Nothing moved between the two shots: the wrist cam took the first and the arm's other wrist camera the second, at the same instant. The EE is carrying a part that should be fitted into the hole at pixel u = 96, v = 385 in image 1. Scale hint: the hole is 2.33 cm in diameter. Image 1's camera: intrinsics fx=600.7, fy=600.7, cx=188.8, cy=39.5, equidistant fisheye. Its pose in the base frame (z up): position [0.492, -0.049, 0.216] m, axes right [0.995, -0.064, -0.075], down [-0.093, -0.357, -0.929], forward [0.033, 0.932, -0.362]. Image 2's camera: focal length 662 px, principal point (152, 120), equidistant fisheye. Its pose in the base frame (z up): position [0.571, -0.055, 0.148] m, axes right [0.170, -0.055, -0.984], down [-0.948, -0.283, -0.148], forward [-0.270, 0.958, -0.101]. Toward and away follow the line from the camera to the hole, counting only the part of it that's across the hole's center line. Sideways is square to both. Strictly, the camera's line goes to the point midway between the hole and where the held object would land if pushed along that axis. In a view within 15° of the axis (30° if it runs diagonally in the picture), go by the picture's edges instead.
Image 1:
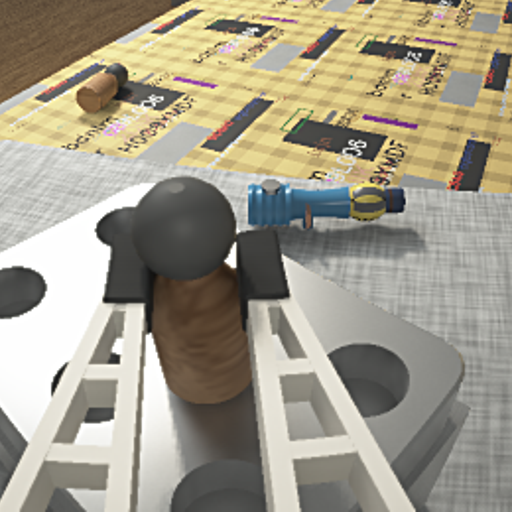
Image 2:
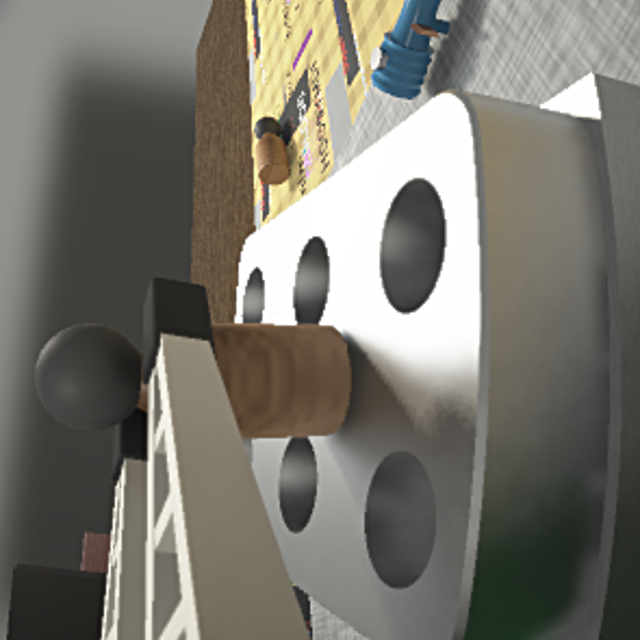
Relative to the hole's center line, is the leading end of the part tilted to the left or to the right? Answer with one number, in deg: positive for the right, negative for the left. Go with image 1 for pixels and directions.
+3
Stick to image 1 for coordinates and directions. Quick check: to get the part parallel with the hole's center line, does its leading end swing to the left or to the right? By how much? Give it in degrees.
left, 3°
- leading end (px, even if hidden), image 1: (209, 366)
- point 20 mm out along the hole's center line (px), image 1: (81, 334)
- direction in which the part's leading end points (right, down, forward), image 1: [0.13, 0.91, 0.40]
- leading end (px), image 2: (328, 379)
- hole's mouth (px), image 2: (296, 483)
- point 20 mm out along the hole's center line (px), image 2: (208, 481)
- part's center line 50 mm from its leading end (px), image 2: (76, 376)
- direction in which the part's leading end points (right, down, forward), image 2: [0.99, 0.09, 0.12]
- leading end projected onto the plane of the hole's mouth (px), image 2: (332, 379)
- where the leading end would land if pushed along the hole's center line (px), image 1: (209, 368)
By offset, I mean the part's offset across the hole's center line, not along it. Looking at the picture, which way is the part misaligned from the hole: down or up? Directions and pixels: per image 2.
Up
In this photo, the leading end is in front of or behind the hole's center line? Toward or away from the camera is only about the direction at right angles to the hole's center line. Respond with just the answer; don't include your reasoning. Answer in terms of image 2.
in front
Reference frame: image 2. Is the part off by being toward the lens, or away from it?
Toward the lens, 17 mm.
